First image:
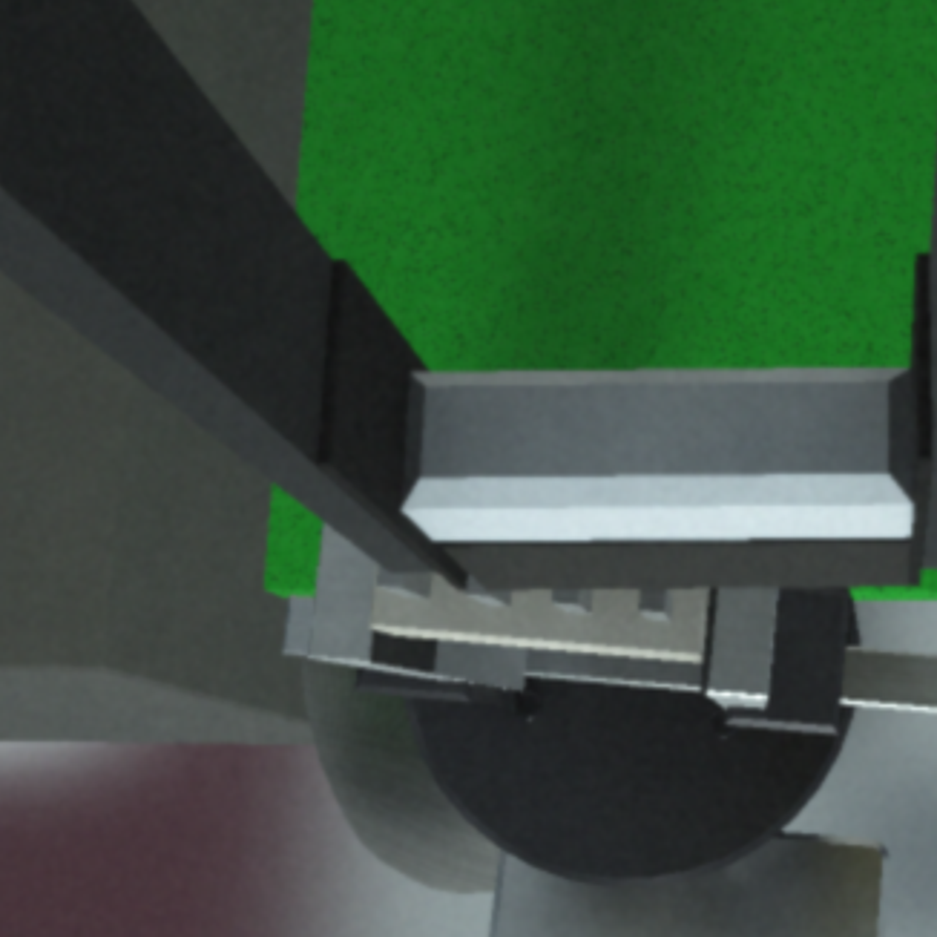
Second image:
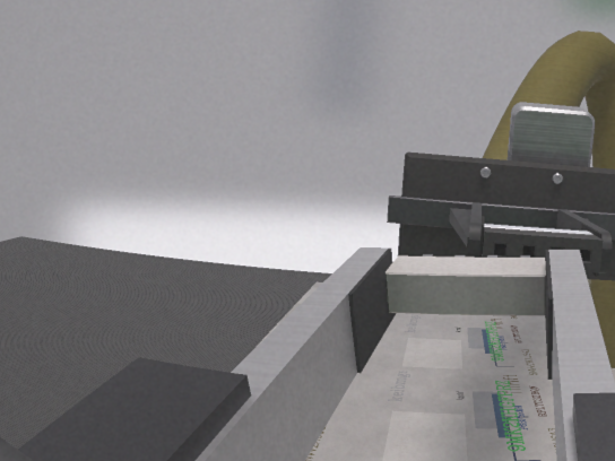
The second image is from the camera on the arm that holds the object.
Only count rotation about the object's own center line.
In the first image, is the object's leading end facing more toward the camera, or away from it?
toward

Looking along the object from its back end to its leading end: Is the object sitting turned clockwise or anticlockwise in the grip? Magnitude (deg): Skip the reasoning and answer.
0°

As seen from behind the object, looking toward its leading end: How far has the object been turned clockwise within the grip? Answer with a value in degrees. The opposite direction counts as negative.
0

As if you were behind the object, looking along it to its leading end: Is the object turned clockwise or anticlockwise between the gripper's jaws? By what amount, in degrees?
0°
